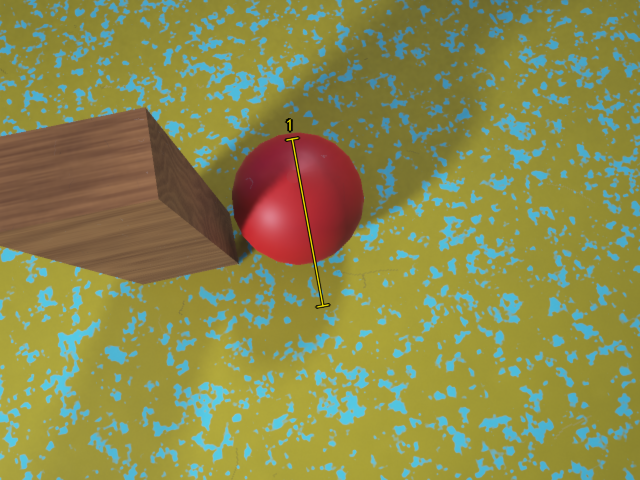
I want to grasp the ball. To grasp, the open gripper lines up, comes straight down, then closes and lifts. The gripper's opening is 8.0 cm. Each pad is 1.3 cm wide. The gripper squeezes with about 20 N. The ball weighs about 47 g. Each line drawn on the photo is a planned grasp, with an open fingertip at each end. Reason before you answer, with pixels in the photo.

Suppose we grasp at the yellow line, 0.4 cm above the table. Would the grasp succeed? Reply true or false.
Open fingertips: (292, 139) and (322, 305)
Way in: clear.
The fingers overlap it by 4.9 cm from their tips.
Width at the pads: 5.2 cm
Once gripped, the pads press on it about 5° from head-on.
Weight: about 47 g
Center of mass: (298, 199), 0.2 cm horizontally from the middle of where it's gripped
The pads can hold that.
Answer: true
